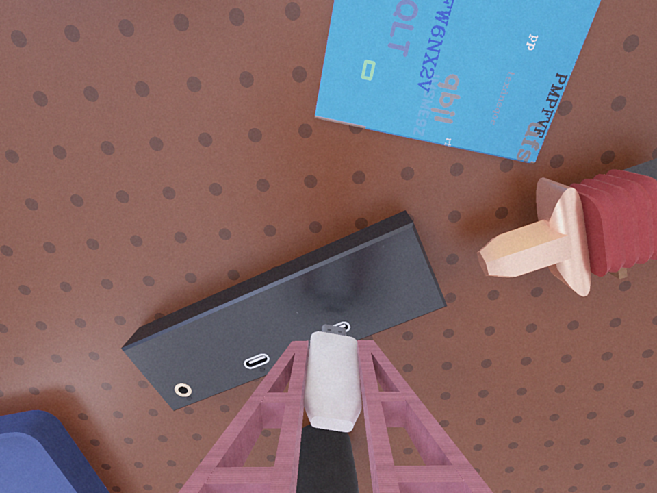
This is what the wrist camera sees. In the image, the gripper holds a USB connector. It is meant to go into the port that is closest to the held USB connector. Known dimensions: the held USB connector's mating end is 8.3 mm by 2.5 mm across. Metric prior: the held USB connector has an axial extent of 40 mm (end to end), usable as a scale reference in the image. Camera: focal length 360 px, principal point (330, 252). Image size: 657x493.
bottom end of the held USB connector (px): (334, 328)
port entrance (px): (336, 329)
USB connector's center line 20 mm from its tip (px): (333, 367)
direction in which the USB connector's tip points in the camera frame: [0.02, -0.38, 0.92]
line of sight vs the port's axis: 34.6°
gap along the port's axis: 5.8 mm
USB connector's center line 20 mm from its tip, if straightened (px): (334, 367)
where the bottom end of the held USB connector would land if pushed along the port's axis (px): (334, 319)
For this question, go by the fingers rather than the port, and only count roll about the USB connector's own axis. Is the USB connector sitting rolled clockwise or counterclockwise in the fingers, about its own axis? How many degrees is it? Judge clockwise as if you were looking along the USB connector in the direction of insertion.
11.1° clockwise
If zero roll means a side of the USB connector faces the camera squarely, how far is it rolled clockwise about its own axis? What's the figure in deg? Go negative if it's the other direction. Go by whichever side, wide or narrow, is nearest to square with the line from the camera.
9.7
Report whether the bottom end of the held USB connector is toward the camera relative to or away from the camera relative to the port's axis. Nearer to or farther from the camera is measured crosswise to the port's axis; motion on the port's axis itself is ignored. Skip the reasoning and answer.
toward
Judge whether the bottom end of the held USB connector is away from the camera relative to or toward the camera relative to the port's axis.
toward
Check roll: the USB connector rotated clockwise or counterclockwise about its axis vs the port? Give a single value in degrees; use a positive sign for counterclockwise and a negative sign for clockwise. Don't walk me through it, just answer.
-35.9
